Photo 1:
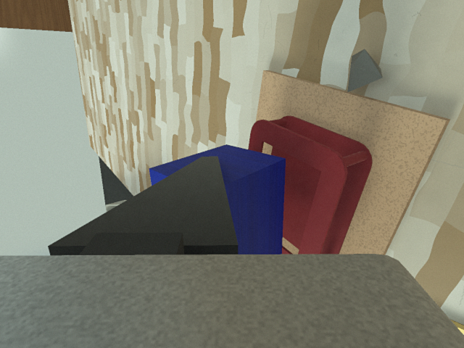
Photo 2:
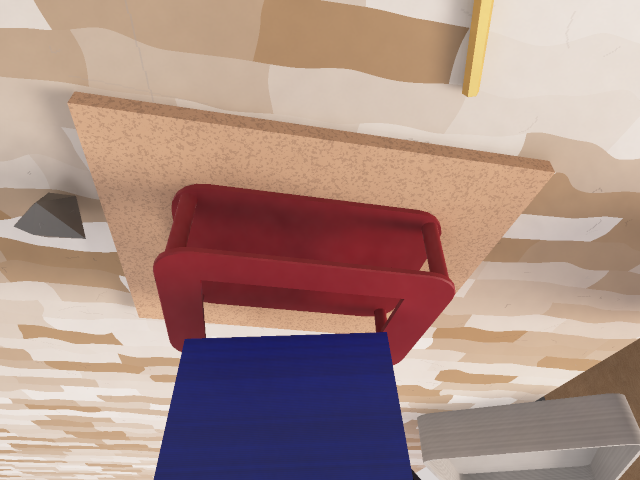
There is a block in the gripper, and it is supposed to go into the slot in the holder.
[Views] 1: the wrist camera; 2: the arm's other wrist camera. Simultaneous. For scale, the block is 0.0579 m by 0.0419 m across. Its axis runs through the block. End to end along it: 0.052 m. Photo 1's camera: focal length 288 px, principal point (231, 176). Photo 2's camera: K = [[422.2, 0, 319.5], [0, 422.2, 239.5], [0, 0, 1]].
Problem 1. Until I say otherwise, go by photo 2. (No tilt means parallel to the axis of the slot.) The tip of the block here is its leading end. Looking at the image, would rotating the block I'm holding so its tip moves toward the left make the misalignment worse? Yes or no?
Yes
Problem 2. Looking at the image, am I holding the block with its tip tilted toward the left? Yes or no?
Yes
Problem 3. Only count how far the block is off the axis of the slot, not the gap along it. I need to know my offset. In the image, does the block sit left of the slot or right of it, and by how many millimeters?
Left of it, 1 mm
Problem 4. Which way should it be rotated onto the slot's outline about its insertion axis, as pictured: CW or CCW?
CW
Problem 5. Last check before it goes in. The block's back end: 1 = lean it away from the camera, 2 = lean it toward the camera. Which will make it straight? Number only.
1
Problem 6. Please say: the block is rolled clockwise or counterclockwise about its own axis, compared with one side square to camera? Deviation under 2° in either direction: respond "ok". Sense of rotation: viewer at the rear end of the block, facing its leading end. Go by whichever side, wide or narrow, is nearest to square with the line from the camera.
Counterclockwise
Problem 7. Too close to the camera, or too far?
Too far.
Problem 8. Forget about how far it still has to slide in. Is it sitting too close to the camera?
No
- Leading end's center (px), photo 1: (253, 198)
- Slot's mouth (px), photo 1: (279, 200)
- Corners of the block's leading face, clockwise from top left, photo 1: (226, 144), (285, 158), (282, 253), (229, 227)
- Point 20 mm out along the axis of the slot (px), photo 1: (254, 209)
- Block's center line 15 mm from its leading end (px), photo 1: (236, 207)
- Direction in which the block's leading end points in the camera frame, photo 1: [0.69, -0.29, 0.66]
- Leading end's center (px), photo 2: (290, 371)
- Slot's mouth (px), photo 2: (295, 324)
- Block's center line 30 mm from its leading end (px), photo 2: (288, 473)
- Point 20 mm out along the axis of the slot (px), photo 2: (293, 385)
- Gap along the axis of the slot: 12 mm
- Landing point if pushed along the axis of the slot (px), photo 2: (291, 336)
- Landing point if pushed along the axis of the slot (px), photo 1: (268, 192)
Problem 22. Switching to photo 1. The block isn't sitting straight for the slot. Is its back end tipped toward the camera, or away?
Toward
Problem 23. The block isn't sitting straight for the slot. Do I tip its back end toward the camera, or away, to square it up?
Away
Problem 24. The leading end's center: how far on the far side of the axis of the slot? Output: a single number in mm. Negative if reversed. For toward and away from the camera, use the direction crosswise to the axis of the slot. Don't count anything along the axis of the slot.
6
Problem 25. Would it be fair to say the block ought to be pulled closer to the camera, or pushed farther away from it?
pulled
